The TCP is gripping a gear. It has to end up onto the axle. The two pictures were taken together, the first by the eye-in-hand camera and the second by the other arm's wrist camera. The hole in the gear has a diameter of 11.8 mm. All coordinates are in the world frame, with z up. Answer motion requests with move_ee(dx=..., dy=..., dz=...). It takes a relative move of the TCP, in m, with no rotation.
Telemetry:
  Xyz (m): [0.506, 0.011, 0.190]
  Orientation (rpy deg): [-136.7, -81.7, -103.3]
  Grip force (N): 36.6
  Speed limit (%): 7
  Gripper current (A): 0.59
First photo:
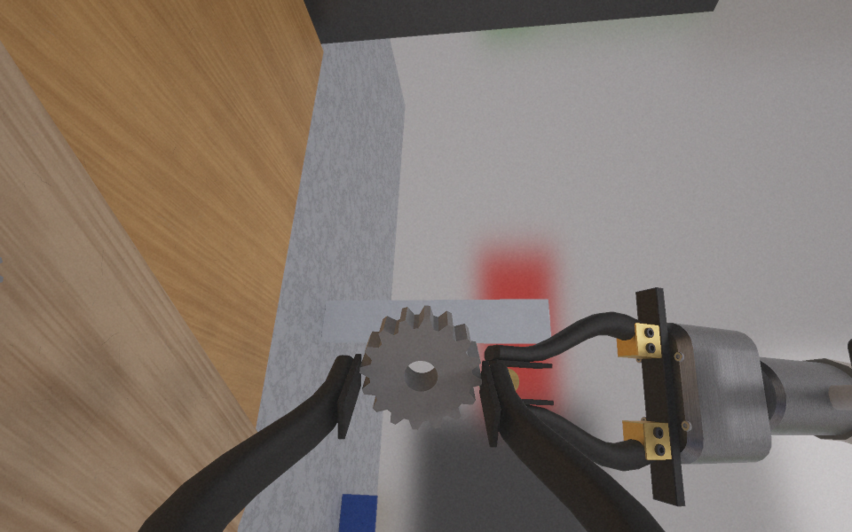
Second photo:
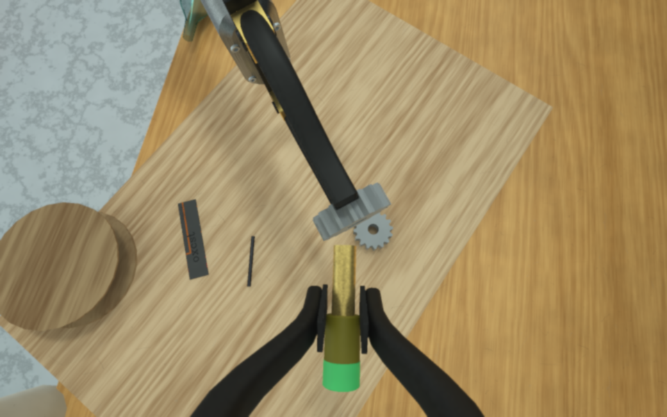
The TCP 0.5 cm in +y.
move_ee(dx=0.000, dy=0.005, dz=0.000)

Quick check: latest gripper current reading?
0.59 A
